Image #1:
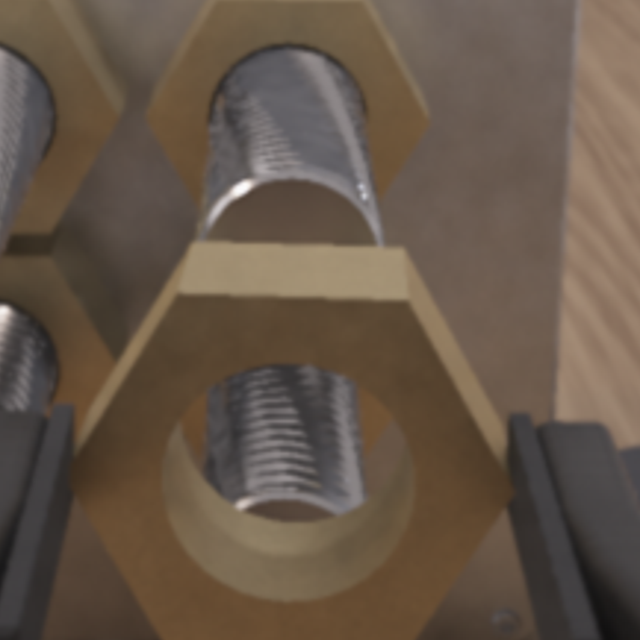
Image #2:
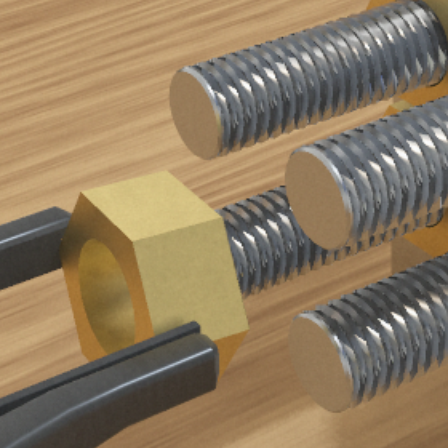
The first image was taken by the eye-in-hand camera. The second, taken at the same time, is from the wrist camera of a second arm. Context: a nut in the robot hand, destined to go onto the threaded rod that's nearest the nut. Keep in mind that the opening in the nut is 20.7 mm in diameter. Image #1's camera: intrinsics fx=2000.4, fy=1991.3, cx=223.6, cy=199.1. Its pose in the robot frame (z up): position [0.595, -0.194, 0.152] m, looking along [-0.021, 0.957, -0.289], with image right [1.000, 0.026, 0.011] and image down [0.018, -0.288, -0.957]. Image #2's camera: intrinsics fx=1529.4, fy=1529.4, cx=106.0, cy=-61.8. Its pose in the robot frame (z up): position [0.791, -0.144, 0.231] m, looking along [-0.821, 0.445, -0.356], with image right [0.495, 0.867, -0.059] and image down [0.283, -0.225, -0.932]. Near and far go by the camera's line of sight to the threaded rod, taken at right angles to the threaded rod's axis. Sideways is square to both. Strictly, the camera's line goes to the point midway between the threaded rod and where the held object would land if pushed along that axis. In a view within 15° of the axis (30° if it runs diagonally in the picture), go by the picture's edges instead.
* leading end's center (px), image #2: (193, 274)
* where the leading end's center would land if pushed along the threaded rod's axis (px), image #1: (292, 315)
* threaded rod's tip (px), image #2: (314, 199)
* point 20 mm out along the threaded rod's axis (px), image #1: (292, 332)
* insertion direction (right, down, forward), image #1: [0.03, -0.29, 0.96]
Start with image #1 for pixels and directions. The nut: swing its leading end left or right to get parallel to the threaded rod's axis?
left
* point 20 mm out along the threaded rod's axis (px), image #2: (221, 234)
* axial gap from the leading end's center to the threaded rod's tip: 26.4 mm
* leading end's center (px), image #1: (294, 415)
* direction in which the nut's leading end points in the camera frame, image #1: [0.06, -0.22, 0.97]
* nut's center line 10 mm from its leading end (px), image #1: (290, 454)
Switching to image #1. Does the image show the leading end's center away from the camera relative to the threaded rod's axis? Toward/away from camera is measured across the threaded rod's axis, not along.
yes
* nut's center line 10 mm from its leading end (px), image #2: (142, 289)
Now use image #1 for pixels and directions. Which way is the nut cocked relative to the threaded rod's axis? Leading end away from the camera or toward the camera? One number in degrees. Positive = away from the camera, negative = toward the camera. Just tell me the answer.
4
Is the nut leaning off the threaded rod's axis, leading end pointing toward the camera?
no
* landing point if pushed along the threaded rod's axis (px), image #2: (316, 227)
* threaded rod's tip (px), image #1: (290, 263)
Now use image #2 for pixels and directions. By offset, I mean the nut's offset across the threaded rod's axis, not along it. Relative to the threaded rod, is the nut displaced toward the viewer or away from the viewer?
Away from the viewer
